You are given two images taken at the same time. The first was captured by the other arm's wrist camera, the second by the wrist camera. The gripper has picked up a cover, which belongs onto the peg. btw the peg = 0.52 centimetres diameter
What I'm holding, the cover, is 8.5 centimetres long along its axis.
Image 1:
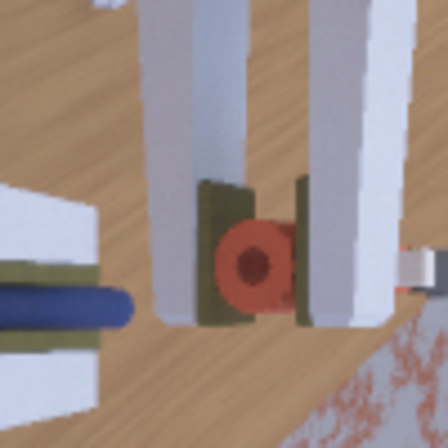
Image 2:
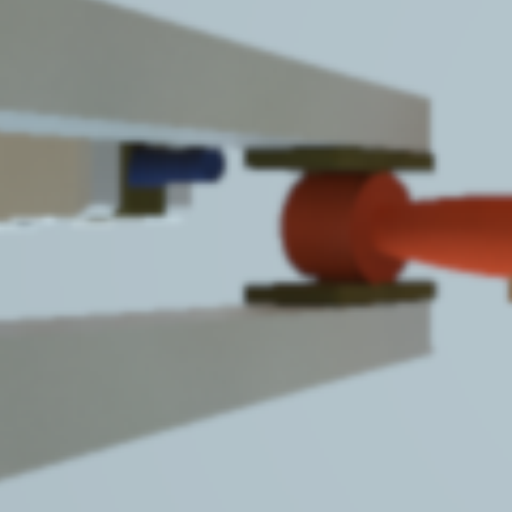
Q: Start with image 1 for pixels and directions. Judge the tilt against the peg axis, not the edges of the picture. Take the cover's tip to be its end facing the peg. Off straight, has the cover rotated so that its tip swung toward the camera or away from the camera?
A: Away from the camera
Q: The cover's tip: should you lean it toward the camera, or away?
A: toward
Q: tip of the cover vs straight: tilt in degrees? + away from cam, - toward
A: +3°
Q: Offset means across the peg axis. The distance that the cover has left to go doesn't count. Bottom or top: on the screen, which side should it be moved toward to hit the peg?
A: bottom
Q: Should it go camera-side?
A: No.
